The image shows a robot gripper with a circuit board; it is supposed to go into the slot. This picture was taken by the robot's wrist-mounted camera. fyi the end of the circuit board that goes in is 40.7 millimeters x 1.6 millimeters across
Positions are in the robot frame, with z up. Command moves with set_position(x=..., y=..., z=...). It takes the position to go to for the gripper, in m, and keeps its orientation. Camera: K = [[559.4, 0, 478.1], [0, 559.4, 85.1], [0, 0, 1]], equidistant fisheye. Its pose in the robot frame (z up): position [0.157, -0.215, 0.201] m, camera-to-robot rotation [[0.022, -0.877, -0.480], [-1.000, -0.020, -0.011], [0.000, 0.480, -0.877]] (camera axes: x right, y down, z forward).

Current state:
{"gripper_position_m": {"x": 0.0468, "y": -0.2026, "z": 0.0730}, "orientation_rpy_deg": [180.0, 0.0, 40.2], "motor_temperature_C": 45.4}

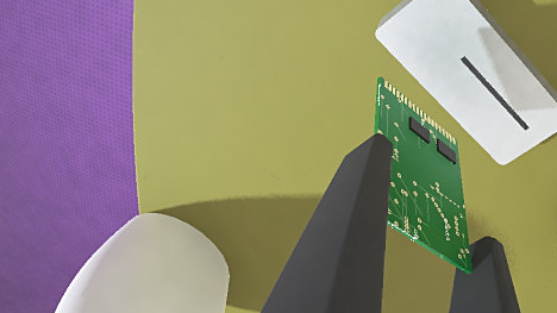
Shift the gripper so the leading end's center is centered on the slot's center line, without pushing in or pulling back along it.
set_position(x=0.0431, y=-0.2309, z=0.0730)
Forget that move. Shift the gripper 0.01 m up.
set_position(x=0.0468, y=-0.2026, z=0.0830)
